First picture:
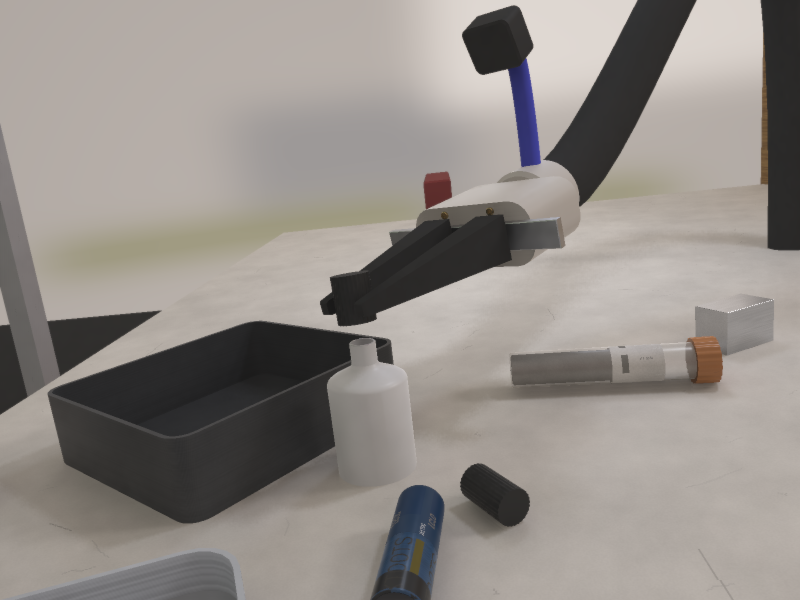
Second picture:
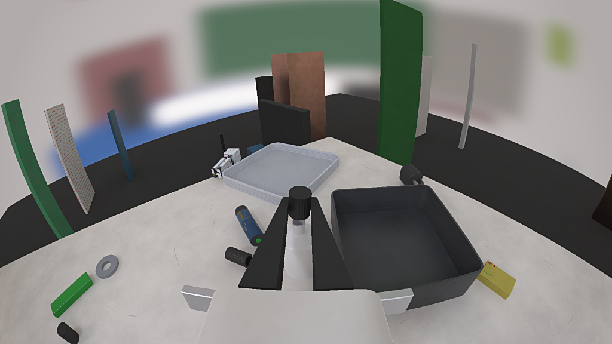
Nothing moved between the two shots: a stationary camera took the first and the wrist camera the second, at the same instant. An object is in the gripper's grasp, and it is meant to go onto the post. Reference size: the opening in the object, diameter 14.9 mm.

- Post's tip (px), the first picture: x=362, y=341
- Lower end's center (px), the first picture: x=357, y=321
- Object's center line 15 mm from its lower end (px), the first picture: x=352, y=293
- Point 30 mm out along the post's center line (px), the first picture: x=355, y=285
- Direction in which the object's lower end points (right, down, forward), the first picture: [0.16, 0.98, 0.12]
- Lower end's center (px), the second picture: x=299, y=213
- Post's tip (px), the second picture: x=298, y=221
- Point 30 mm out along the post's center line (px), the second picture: x=296, y=196
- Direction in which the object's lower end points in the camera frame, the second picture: [-0.06, 0.84, 0.53]
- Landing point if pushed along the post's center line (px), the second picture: x=300, y=221
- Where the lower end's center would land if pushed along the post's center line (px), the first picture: x=360, y=341
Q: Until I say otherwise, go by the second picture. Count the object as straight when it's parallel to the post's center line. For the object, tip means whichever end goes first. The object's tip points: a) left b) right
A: a
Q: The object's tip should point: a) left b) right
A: b
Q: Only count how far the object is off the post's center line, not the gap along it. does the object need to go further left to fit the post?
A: yes
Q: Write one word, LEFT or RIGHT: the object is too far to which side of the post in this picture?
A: RIGHT
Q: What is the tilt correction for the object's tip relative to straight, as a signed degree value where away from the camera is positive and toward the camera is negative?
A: -3°
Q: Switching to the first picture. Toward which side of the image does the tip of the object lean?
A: Right
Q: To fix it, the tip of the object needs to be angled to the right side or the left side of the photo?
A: It needs to be angled to the left side.
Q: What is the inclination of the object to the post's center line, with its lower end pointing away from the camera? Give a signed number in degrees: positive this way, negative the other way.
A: -6
